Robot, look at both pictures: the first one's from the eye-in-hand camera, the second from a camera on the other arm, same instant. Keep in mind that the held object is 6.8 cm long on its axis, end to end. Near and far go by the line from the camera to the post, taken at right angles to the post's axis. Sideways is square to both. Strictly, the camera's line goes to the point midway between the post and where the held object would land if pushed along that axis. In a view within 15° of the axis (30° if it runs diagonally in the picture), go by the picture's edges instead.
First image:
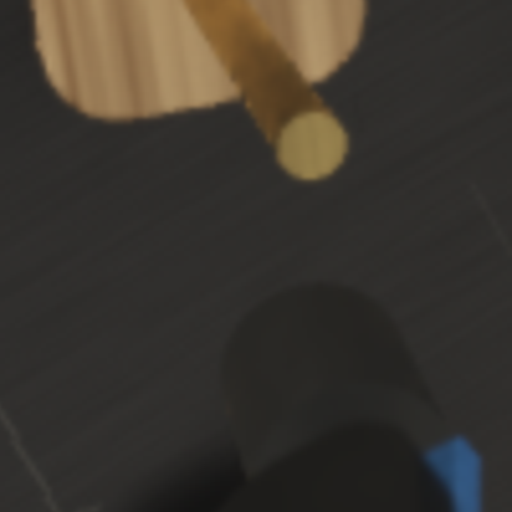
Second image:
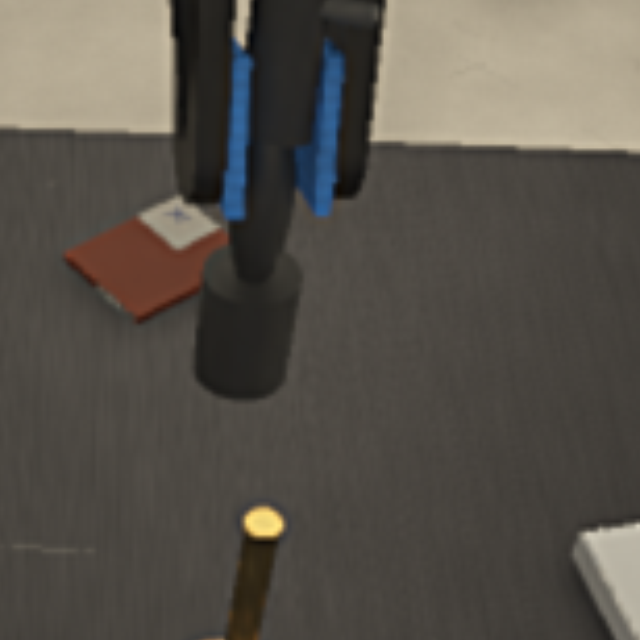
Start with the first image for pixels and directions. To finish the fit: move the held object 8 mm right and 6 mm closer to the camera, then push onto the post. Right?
Not yet. Swing the held object's tail end 3° right, pivoting on its leading end. Then make that move, and push it straight on.
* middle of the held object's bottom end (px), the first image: [313, 369]
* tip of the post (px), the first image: [312, 146]
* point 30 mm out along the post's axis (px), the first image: [405, 283]
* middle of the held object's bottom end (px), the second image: [239, 370]
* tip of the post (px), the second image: [263, 522]
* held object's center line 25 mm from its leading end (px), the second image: [260, 218]
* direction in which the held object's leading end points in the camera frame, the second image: [-0.04, 0.61, 0.79]
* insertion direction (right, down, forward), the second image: [-0.04, 0.58, 0.82]
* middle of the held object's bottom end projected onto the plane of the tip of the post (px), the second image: [222, 479]
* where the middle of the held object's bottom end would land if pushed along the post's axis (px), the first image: [256, 259]
